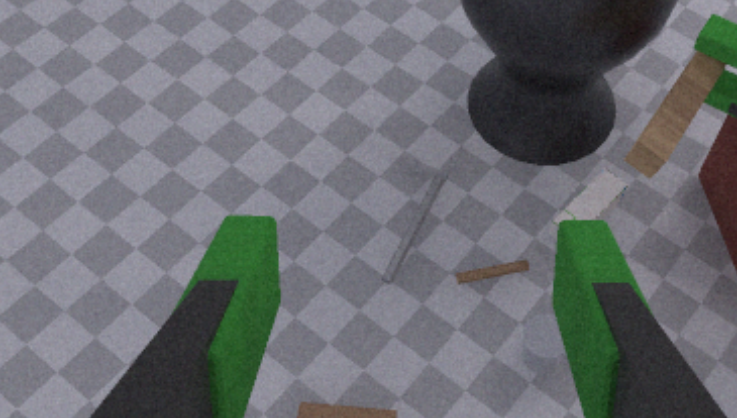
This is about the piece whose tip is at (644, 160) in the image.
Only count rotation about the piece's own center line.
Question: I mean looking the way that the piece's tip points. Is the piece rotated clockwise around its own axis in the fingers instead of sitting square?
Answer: no

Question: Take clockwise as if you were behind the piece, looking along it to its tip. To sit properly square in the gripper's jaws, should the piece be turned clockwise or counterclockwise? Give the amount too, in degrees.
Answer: clockwise, 13 deg
